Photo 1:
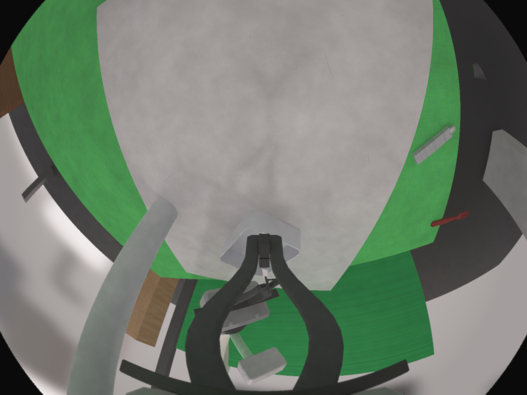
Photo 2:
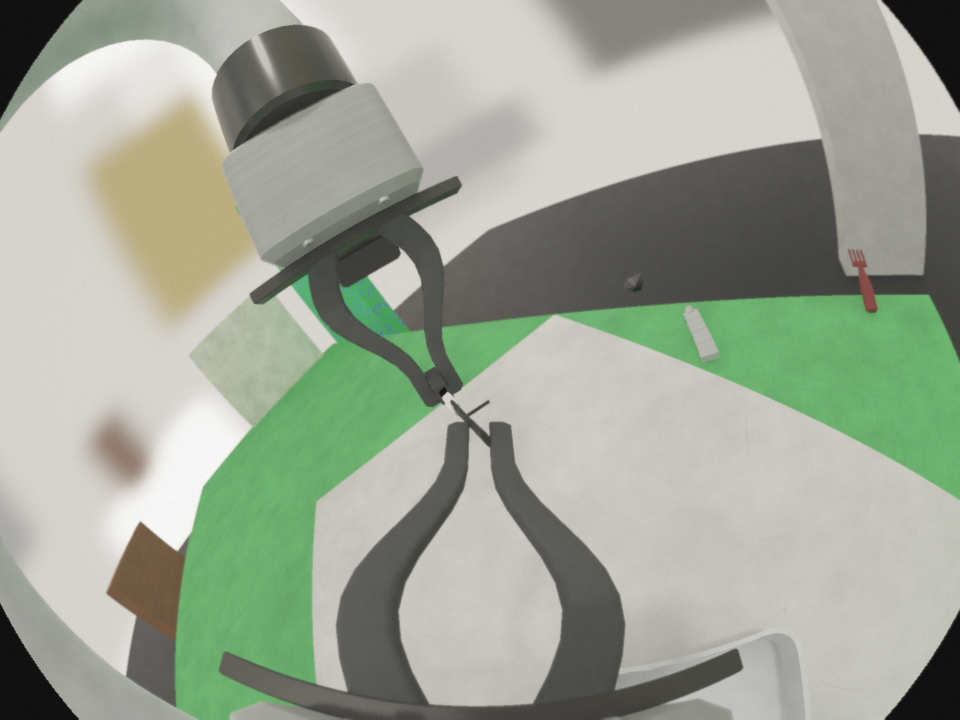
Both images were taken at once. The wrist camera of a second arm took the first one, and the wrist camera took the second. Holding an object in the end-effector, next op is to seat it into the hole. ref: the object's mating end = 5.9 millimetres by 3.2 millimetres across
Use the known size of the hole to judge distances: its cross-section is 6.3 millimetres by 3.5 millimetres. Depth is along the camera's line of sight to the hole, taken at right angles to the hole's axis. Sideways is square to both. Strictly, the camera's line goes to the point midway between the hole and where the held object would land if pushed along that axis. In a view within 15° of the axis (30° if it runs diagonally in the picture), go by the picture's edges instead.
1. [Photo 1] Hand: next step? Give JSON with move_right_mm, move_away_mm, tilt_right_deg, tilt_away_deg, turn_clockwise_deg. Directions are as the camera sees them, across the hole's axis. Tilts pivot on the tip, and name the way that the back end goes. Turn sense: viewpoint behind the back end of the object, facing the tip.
{"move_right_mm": 0.0, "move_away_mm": -0.1, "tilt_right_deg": -5, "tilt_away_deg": 1, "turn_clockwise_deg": -1}
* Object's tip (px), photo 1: [264, 266]
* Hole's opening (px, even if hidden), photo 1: [264, 262]
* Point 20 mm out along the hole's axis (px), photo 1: [264, 276]
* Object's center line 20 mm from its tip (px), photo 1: [266, 279]
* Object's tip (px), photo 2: [447, 399]
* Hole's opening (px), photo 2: [444, 394]
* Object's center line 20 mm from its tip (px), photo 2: [464, 416]
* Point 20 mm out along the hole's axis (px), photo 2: [456, 413]
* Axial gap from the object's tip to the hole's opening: 5.7 mm
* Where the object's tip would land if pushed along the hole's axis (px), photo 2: [444, 394]
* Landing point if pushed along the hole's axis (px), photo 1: [264, 261]
